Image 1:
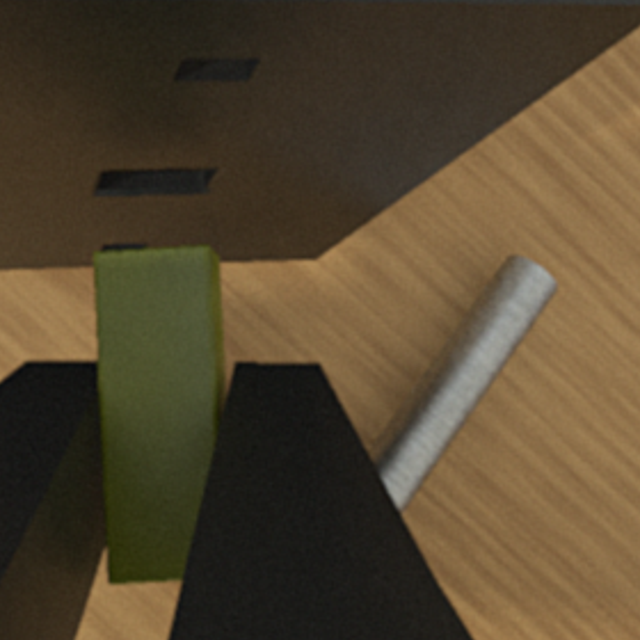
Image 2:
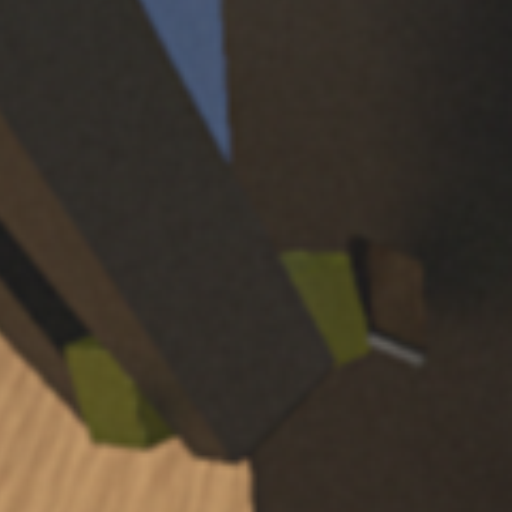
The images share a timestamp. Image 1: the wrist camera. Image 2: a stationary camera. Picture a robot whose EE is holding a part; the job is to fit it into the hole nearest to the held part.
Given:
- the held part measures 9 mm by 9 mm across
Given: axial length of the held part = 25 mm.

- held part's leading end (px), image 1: (158, 253)
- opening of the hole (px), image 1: (158, 182)
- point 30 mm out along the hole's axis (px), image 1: (177, 559)
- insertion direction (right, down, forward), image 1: [-0.07, -0.99, 0.16]
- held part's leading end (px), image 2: (330, 300)
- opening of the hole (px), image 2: (386, 298)
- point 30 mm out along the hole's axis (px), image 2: (116, 396)
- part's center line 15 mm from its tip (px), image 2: (197, 358)
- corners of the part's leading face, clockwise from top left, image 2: (287, 250), (348, 254), (373, 351), (312, 346)
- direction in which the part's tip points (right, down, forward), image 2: [0.79, -0.30, 0.53]
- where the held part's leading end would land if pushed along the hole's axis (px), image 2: (382, 282)
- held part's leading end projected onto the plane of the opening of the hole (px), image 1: (154, 178)

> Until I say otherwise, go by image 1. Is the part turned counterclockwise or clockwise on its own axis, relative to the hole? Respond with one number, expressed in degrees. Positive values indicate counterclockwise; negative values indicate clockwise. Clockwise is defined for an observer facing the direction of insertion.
14

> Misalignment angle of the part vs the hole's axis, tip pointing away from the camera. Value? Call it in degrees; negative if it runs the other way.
-3

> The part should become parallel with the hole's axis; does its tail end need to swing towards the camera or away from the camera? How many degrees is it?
towards, 3 deg

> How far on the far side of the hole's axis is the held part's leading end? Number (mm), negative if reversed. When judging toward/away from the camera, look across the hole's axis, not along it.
-1.5

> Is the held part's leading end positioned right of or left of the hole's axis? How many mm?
left, 0.3 mm
